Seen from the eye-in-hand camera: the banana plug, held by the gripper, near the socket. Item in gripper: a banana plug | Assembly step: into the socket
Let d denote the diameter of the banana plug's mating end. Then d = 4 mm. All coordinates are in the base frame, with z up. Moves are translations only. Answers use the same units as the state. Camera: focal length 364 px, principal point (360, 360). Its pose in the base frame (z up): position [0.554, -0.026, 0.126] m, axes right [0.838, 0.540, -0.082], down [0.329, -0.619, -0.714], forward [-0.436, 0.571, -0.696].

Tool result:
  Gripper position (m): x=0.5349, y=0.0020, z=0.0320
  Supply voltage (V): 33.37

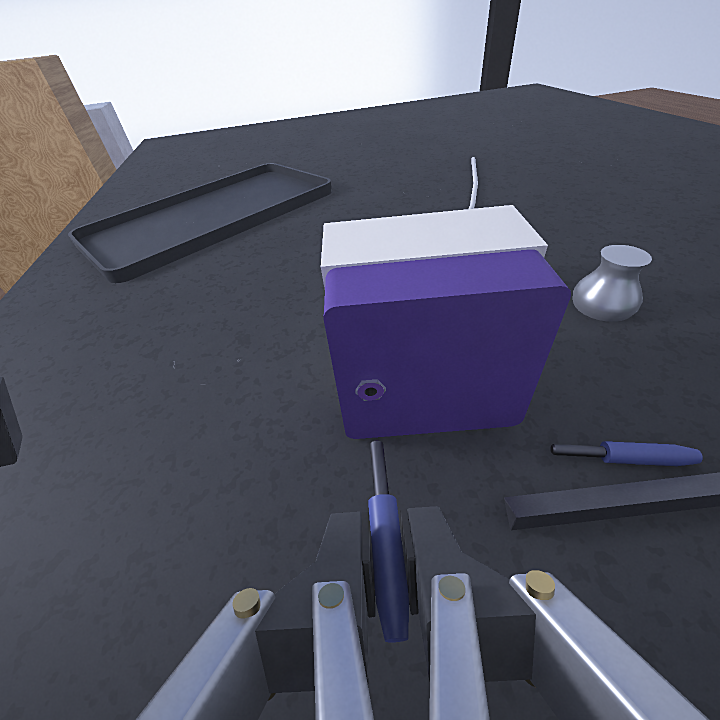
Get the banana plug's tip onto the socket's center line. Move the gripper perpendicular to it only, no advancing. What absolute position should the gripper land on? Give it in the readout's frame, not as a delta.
x=0.5345, y=0.0017, z=0.0313
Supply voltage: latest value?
33.37 V
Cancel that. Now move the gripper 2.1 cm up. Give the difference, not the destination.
x=0.0000, y=0.0000, z=0.0210
